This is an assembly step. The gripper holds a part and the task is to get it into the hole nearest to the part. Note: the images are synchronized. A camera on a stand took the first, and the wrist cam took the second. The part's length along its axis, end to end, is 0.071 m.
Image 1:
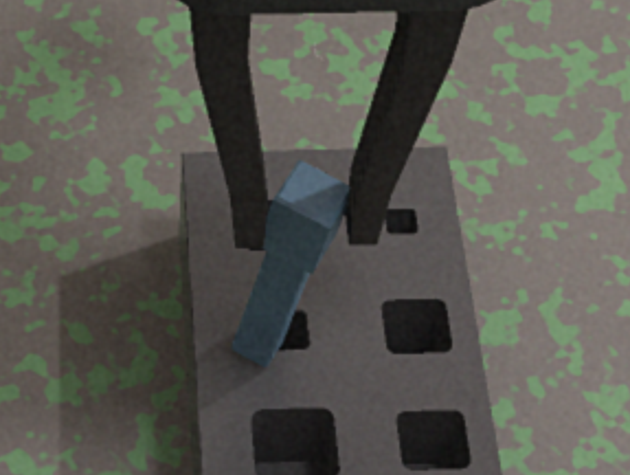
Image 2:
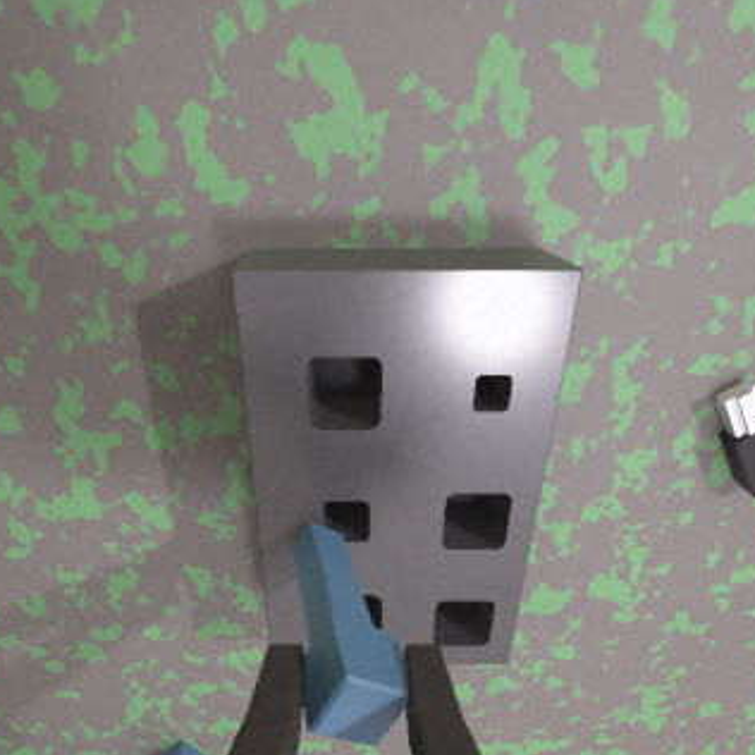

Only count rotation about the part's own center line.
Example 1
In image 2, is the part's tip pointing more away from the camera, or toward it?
Away
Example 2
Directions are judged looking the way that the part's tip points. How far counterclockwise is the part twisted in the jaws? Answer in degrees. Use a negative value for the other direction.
-29
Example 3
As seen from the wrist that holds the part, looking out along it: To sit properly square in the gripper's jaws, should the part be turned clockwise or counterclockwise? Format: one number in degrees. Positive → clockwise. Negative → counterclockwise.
-29
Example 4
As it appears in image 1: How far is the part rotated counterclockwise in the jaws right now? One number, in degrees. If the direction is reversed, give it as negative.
-29
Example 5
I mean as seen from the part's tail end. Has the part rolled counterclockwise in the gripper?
No
